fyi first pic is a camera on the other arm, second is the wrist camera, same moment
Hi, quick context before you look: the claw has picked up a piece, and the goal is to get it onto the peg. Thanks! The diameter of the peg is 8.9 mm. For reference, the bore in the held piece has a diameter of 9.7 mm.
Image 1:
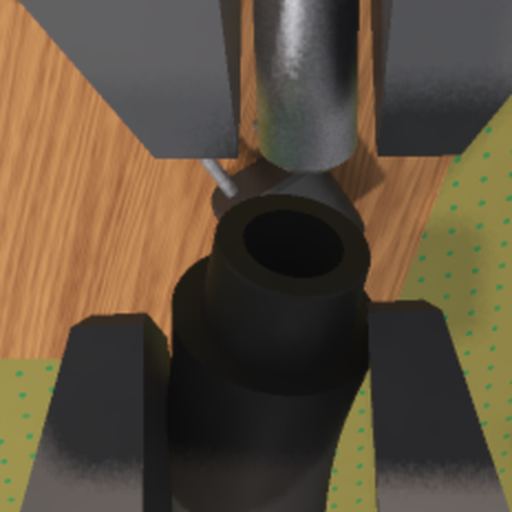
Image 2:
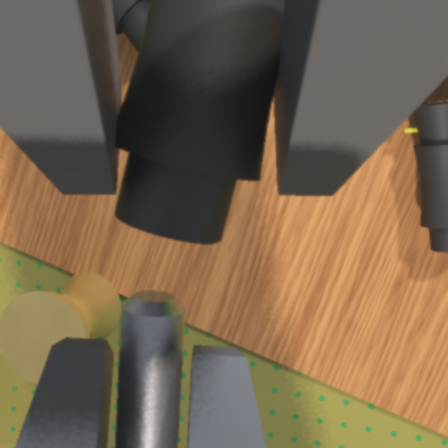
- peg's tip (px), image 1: (307, 155)
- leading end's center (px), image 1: (293, 242)
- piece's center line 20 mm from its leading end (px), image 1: (259, 388)
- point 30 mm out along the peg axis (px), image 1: (310, 391)
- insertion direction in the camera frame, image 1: [-0.02, -0.82, -0.57]
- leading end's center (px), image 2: (167, 227)
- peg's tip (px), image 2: (153, 296)
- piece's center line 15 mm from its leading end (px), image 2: (194, 120)
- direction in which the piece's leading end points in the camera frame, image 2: [-0.24, 0.96, 0.15]
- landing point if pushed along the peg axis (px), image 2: (163, 297)
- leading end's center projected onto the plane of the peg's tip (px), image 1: (292, 159)
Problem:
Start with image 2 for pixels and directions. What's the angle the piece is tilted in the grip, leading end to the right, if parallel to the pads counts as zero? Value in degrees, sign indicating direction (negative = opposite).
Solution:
-14
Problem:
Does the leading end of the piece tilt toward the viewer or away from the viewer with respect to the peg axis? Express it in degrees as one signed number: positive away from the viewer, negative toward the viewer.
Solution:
-1
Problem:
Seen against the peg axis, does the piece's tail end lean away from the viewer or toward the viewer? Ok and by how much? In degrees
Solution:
away, 1°
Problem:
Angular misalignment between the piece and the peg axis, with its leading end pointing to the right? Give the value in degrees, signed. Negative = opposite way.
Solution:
-11
